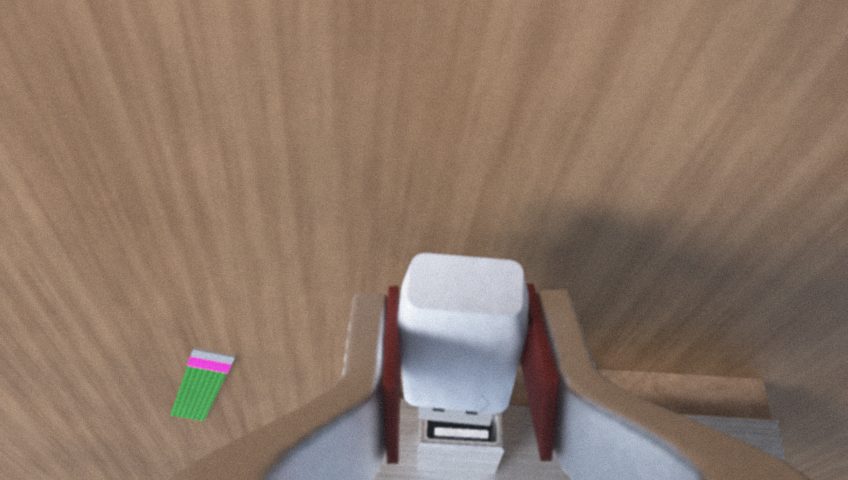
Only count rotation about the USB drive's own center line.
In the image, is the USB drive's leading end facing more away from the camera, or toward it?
away
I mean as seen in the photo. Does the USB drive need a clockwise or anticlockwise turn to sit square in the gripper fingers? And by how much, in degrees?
anticlockwise, 7°
